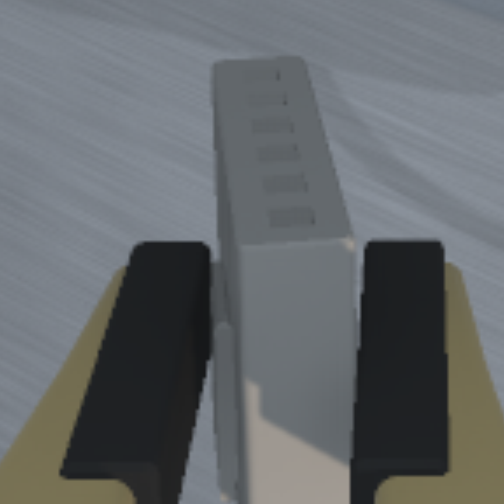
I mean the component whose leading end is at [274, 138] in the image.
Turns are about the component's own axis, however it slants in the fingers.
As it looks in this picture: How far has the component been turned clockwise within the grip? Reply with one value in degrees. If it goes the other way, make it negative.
-9
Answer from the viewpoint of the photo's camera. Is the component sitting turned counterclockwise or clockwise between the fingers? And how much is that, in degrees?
9° counterclockwise
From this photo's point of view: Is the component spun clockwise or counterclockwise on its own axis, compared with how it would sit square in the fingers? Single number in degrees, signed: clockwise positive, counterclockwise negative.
-9
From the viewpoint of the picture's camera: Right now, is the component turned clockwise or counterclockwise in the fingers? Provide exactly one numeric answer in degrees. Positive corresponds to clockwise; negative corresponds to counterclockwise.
-9
